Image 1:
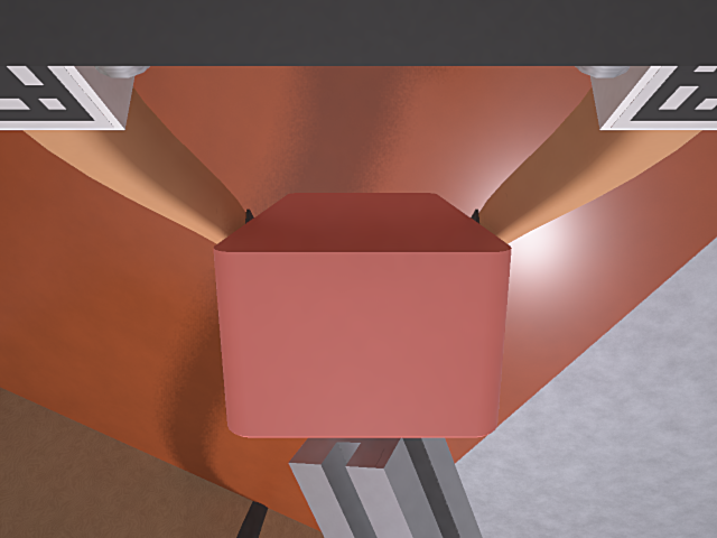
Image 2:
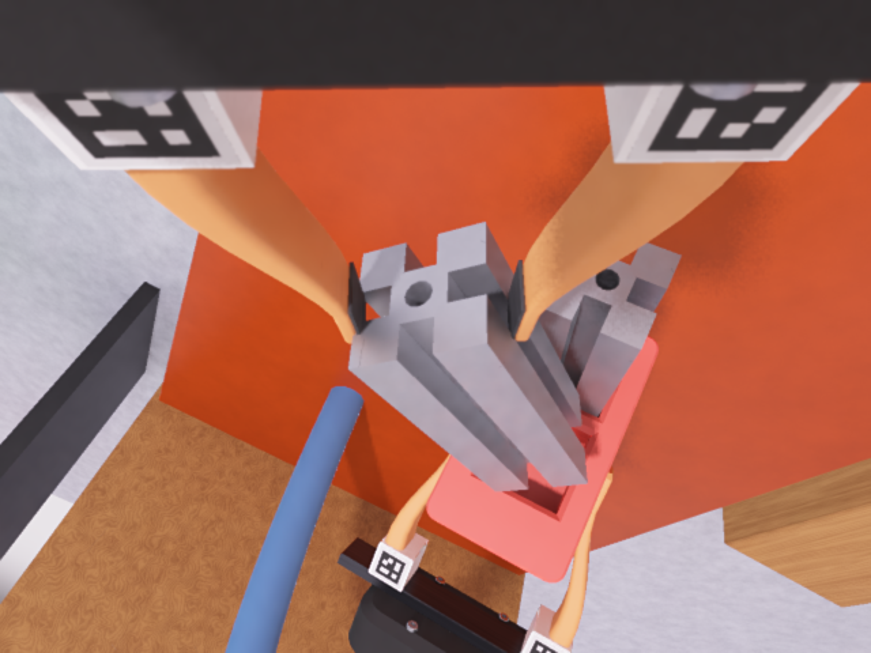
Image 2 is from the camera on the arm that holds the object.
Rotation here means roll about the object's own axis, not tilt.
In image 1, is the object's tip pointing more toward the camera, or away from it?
toward
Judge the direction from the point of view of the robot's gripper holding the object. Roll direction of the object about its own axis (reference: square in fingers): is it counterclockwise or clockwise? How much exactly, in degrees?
3 degrees clockwise
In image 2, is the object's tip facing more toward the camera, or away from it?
away
